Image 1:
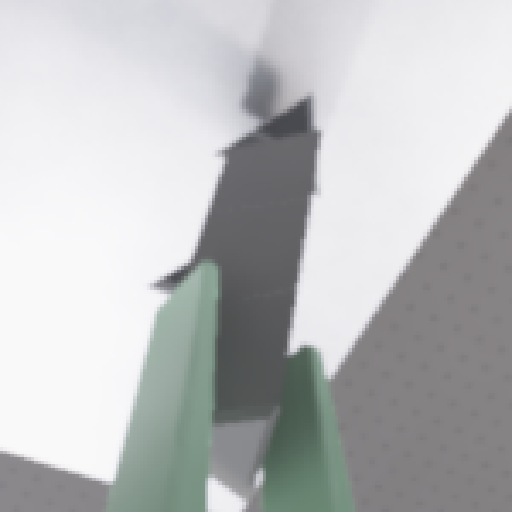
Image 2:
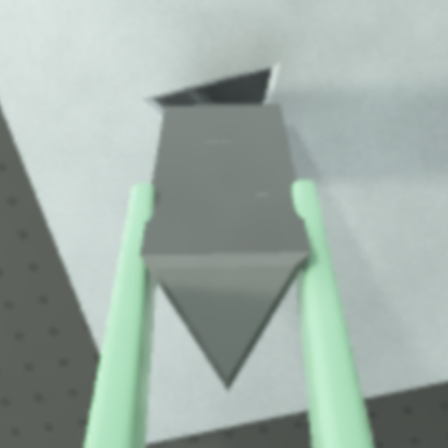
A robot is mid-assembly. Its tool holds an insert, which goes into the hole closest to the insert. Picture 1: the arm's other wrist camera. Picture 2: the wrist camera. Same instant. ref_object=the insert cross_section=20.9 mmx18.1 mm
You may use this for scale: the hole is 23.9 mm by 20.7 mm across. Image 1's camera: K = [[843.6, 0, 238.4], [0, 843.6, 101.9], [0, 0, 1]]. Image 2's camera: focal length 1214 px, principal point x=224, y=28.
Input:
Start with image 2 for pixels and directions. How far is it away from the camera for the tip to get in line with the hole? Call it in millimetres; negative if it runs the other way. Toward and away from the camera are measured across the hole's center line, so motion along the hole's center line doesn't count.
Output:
0
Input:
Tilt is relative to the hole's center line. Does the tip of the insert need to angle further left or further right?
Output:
Further right
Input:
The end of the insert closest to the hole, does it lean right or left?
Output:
It leans left.
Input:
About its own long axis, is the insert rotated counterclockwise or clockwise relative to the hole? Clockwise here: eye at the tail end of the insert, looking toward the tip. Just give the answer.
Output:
Clockwise
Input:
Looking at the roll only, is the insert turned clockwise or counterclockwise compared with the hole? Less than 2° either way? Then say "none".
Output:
Clockwise
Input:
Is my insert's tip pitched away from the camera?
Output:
Yes.
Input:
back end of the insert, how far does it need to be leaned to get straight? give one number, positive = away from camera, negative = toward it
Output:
+9°
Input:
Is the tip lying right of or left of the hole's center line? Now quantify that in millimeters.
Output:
Right, 1 mm
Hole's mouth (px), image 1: x=282, y=148
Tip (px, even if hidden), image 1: x=283, y=160
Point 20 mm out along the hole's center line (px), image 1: x=288, y=198
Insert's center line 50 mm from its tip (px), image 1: x=247, y=324
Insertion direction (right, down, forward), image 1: [-0.01, -0.44, 0.90]
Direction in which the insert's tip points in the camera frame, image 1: [0.16, -0.46, 0.87]
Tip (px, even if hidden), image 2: x=223, y=135
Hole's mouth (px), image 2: x=223, y=118
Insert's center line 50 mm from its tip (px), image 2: x=224, y=232
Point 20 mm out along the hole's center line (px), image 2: x=211, y=163
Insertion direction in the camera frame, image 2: [0.10, -0.32, 0.94]
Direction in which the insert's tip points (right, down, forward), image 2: [-0.01, -0.19, 0.98]
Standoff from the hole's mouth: 7 mm
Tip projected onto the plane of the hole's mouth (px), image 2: x=226, y=121
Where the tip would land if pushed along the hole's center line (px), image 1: x=282, y=145
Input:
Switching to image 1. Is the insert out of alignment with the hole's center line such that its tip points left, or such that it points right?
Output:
Right
